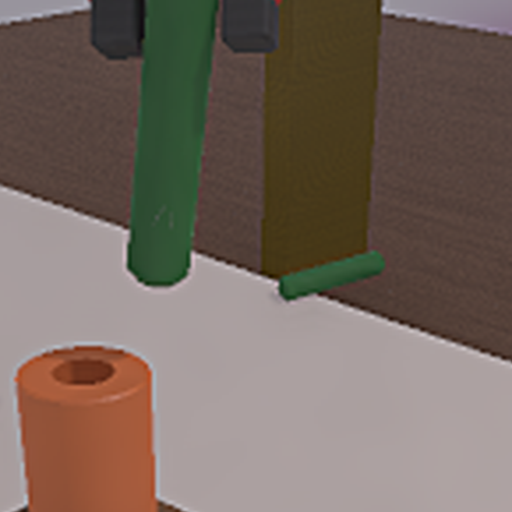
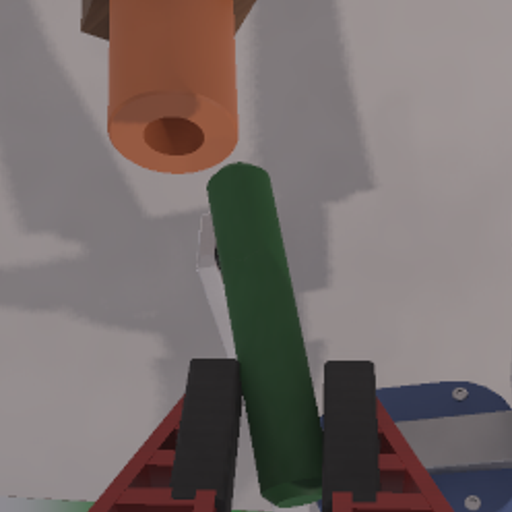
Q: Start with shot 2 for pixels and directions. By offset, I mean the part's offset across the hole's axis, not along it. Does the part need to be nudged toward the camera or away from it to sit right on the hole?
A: Away from it

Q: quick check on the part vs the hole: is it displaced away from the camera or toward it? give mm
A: toward the camera, 7.4 mm

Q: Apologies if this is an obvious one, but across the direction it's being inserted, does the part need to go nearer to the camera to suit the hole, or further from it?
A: further

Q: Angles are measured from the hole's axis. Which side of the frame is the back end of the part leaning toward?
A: Right

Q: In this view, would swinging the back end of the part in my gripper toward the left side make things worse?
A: No

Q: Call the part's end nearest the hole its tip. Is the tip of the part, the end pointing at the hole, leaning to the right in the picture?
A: No

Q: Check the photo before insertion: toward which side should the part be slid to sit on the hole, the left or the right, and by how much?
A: The left, 8.6 mm

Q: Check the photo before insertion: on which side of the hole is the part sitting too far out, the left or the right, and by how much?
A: The right, 8.6 mm
